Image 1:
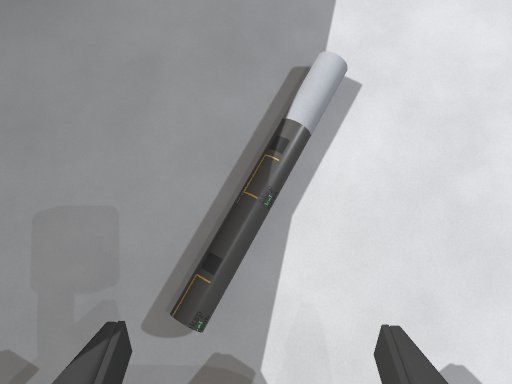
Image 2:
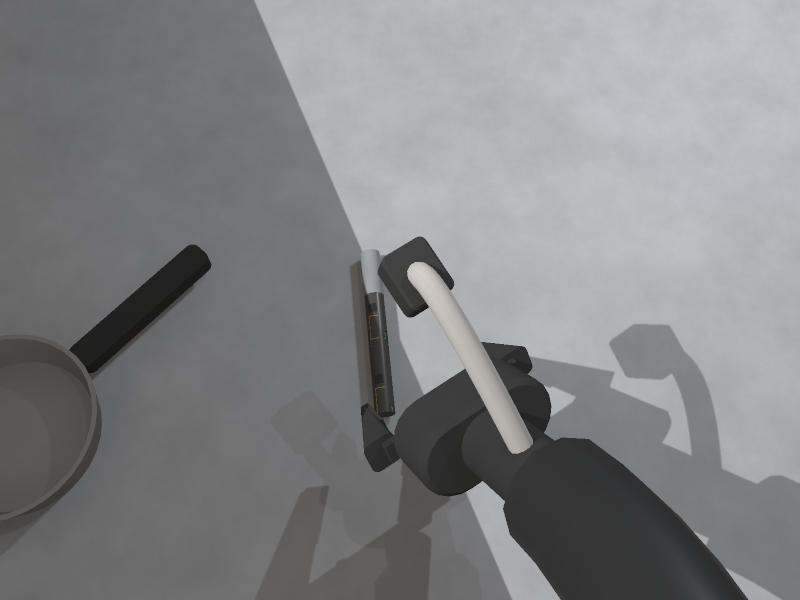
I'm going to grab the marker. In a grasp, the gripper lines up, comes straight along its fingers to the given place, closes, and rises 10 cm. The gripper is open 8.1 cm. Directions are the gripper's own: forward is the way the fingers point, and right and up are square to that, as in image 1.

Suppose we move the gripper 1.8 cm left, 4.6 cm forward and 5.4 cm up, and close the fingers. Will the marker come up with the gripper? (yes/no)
no

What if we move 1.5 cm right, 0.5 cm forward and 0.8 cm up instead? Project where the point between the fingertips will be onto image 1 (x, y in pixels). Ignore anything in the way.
(299, 309)
